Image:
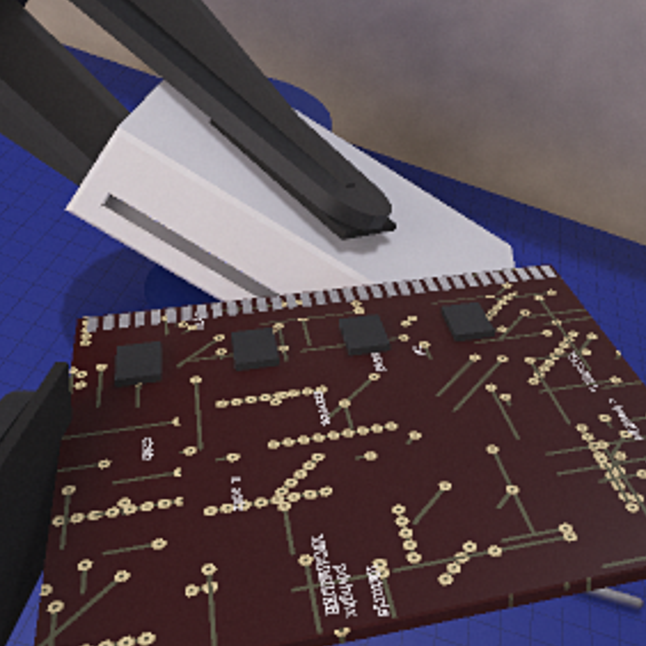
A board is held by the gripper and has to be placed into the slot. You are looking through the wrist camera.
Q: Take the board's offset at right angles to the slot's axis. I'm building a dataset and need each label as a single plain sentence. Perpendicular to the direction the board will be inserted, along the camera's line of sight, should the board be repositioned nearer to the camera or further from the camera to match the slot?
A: It should be repositioned further from the camera.
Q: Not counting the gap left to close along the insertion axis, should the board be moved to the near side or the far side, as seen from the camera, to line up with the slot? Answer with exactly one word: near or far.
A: far
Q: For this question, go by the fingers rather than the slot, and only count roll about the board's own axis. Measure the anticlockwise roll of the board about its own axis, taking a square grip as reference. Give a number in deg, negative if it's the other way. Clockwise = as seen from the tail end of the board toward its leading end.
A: 0
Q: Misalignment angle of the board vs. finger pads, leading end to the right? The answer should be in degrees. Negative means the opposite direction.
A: -15
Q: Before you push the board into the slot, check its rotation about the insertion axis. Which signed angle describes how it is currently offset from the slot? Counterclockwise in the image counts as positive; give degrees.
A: +33°
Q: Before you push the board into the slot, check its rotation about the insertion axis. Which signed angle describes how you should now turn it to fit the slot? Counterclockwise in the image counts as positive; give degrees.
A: -33°
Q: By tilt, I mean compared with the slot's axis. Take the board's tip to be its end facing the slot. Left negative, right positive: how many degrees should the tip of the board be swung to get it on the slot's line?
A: 15°
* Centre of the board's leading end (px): [329, 293]
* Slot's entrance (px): [292, 311]
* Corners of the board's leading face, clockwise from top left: [87, 316], [542, 264], [542, 274], [88, 327]
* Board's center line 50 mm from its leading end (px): [411, 546]
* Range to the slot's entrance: 17.0 cm
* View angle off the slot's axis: 29°
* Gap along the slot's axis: 1.59 cm
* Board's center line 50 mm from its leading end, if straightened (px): [276, 542]
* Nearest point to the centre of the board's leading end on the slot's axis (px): [278, 365]
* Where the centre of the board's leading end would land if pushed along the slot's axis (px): [338, 246]
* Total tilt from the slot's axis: 15°
